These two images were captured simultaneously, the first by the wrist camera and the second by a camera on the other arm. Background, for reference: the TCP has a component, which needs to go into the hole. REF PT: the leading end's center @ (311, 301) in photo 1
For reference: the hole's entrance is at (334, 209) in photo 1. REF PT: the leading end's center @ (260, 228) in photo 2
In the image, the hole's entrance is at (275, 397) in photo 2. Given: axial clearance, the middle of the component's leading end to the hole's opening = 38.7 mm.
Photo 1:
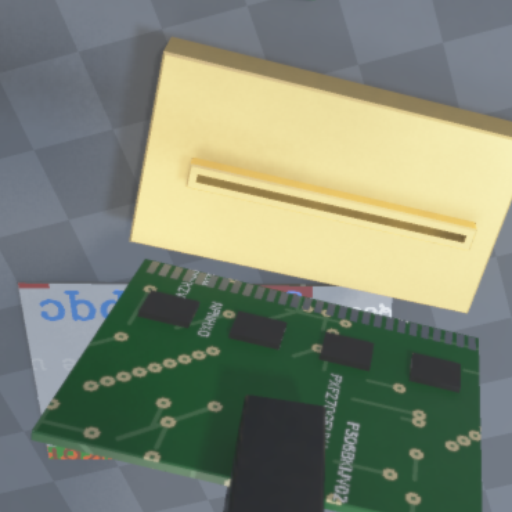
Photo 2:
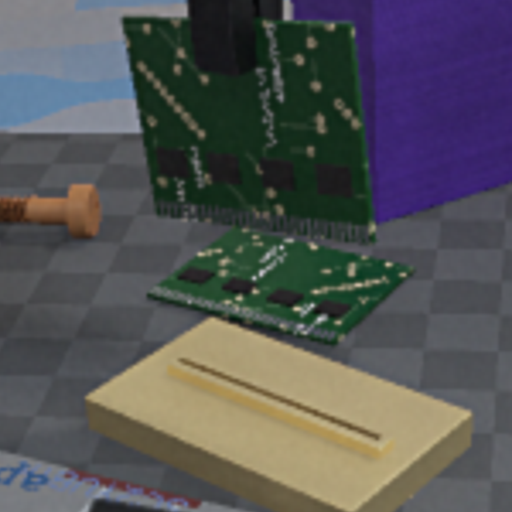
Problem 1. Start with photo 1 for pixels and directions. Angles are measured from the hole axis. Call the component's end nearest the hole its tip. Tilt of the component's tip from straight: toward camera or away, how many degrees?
Away, 3°
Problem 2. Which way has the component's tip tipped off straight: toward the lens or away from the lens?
Away from the lens, by 3°.
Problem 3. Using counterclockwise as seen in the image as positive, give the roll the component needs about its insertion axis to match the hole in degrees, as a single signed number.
-3
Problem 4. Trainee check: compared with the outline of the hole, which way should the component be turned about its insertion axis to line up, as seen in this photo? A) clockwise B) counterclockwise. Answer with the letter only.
A
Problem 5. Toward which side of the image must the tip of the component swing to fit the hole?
Left
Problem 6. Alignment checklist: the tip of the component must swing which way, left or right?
left
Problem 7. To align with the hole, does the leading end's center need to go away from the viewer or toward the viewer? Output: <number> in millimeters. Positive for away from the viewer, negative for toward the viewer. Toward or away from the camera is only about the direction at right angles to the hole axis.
4.2
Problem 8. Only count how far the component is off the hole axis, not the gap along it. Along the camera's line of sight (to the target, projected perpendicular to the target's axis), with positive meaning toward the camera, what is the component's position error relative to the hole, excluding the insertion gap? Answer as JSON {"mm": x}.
{"mm": 4.2}
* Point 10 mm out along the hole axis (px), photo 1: (333, 234)
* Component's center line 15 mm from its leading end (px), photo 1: (296, 354)
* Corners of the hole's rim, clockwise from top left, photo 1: (200, 174), (464, 235), (461, 242), (198, 182)
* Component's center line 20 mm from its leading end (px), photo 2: (247, 136)
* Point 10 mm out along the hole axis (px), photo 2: (272, 358)
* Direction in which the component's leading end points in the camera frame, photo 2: [0.14, 0.86, 0.49]
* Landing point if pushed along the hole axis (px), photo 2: (271, 384)
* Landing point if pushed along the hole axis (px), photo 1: (319, 191)
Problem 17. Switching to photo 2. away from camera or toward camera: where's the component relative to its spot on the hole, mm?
away from camera, 5.2 mm
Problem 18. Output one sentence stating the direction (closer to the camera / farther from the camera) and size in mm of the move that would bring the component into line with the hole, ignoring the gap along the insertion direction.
Move it 5.2 mm closer to the camera.
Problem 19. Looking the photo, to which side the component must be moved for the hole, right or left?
Right
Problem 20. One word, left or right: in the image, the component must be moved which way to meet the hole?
right
